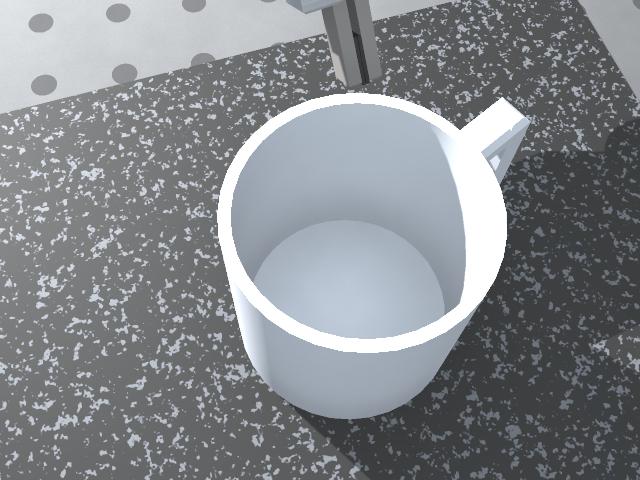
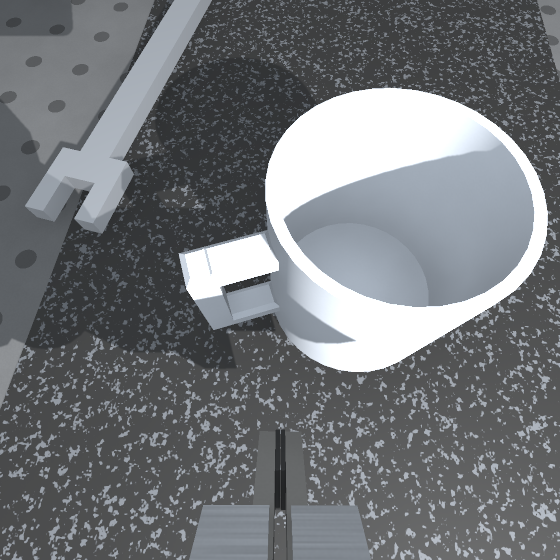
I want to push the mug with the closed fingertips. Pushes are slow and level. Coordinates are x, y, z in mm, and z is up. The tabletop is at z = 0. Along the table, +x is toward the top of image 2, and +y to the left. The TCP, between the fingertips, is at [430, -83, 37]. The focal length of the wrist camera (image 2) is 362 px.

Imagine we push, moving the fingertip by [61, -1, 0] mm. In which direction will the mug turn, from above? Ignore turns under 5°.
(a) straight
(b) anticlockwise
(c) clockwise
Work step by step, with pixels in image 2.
The push goes from [280, 447] to [282, 271].
In image 2, it goes mostly up.
The center of mass is at [353, 263].
The push's line passes left of the center of mass.
Pushing up, left of the center of mass, turns it clockwise.
Answer: c
